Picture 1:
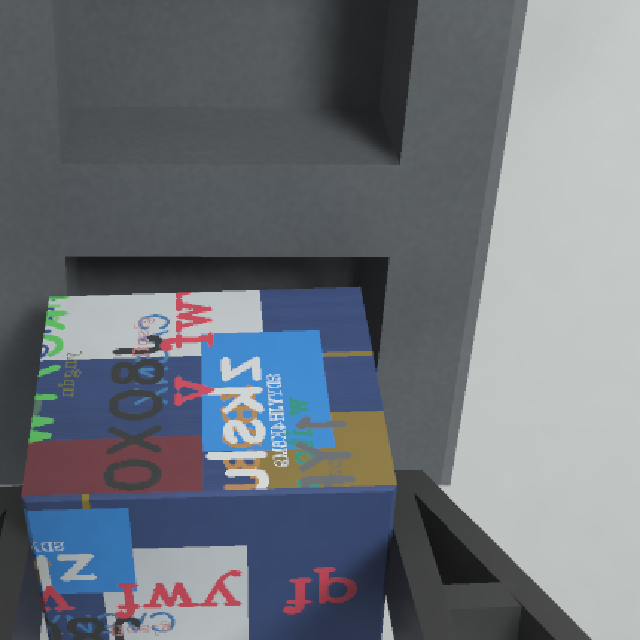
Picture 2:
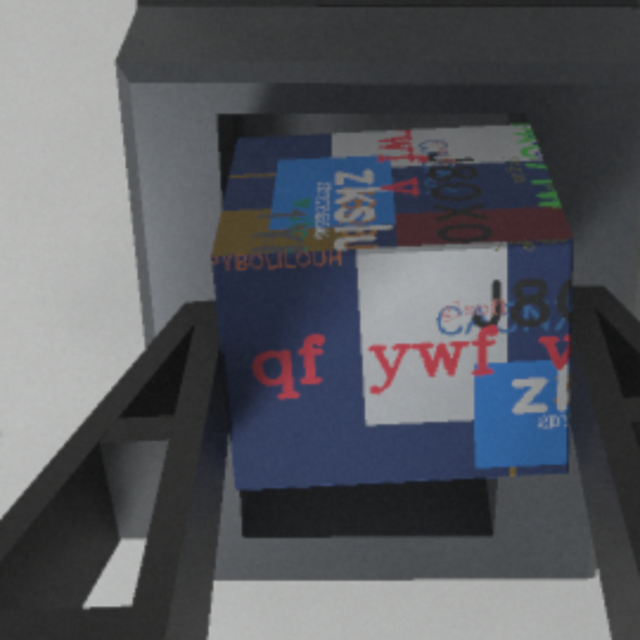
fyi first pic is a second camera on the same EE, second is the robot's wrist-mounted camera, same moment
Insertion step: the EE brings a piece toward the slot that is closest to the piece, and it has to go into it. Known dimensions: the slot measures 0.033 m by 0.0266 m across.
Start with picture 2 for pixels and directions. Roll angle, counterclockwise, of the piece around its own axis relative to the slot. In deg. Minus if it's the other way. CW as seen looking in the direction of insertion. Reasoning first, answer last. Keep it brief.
Across its leading end, its midline runs from (247, 239) to (528, 225)
Matched to the slot, that would run from (247, 233) to (528, 231)
So it's rolled about 3° counterclockwise
=> +3

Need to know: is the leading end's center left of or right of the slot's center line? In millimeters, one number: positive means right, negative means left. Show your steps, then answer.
Leading end at (388, 232), slot at (371, 218)
Gap along the axis ≈ 2.8 mm
Pushed straight in, it lands at (387, 218)
Its miss has a component of 16.6 px right
Scale that way ≈ 8.97 px/mm
Offset = 16.6 / 8.97 = 1.9 mm
=> +1.9

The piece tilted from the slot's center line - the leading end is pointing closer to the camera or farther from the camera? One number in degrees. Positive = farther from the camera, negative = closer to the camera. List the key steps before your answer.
Leading end at (388, 232)
20 mm back along its center line: (395, 331)
If it were straight, that would be at (393, 353)
The difference has a component of 20.9 px closer to the camera
At about 8.36 px/mm, that's 20.9 / 8.36 = 2.5 mm
Its tail end leans asin(2.5 / 20) = 7° that way, so its leading end points farther from the camera
=> +7

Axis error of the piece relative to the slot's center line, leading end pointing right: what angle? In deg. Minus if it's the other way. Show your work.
Leading end at (388, 232)
20 mm back along its center line: (395, 331)
If it were straight, that would be at (393, 353)
The difference has a component of 2.4 px right
At about 10.66 px/mm, that's 2.4 / 10.66 = 0.2 mm
Its tail end leans asin(0.2 / 20) = 1° that way, so its leading end points left
=> -1
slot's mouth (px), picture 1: (224, 364)
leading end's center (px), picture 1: (208, 379)
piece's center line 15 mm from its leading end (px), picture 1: (210, 487)
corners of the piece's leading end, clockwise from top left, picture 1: (49, 294), (359, 284), (349, 454), (73, 462)
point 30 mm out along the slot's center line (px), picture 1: (237, 566)
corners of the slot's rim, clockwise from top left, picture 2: (216, 113), (527, 114), (511, 313), (228, 313)
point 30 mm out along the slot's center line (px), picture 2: (374, 407)
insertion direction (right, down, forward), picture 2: [-0.02, -0.47, 0.88]
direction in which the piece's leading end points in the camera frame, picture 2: [-0.02, -0.35, 0.94]
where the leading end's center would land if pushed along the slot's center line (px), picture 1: (207, 364)

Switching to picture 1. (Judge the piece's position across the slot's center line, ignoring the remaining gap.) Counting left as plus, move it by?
-1.8 mm

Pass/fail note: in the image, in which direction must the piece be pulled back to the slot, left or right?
Right

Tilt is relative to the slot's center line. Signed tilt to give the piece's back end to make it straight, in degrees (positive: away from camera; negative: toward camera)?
-7°
